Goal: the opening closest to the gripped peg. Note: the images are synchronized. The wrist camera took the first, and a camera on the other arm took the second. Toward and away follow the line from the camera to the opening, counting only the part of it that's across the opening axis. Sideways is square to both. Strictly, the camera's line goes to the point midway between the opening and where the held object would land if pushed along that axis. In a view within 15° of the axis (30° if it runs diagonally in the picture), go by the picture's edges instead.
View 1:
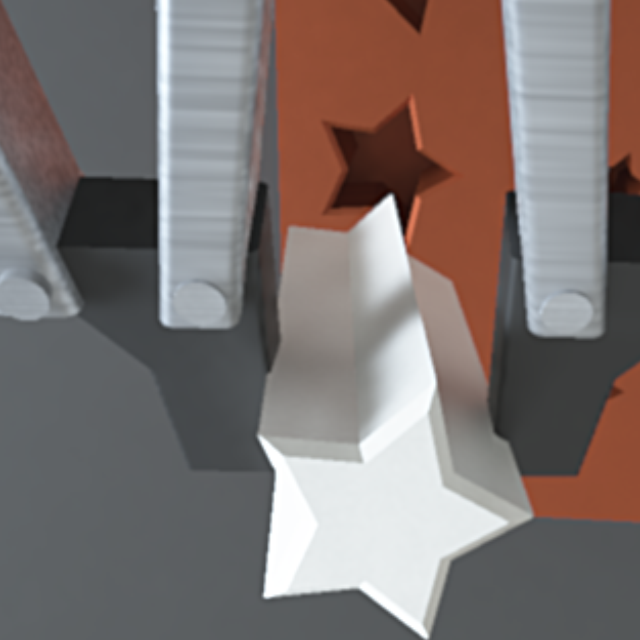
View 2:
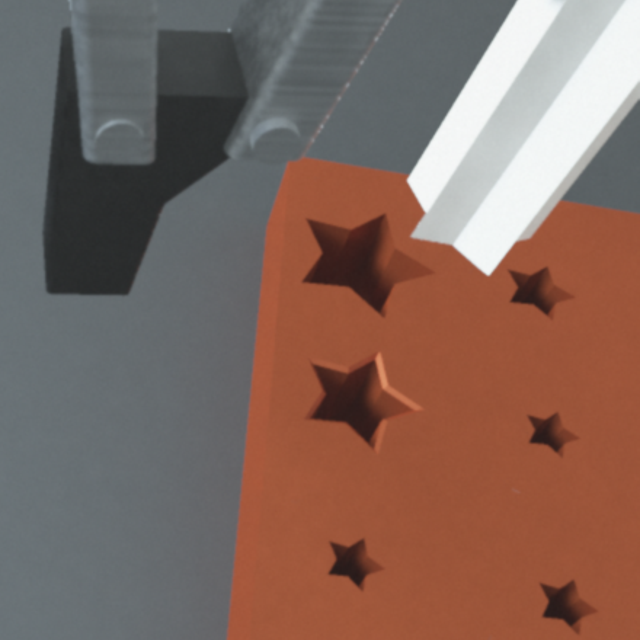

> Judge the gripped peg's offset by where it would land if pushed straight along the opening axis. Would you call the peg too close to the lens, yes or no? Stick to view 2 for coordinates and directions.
Yes
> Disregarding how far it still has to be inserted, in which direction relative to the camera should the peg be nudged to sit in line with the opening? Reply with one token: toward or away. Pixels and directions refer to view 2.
away
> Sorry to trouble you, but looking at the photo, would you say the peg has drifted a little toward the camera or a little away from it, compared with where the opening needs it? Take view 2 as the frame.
toward
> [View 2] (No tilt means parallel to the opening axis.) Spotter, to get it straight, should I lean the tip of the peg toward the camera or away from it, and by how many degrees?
Away from the camera, 5.1°
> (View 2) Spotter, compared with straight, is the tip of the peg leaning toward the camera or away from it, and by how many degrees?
Toward the camera, 5.1°
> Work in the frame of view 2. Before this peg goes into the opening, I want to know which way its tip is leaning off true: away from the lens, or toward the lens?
Toward the lens
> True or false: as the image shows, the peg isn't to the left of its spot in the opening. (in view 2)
True
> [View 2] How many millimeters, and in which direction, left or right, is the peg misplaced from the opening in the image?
1.6 mm, right
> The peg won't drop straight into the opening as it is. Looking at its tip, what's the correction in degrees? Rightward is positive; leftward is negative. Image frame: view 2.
+5.0°
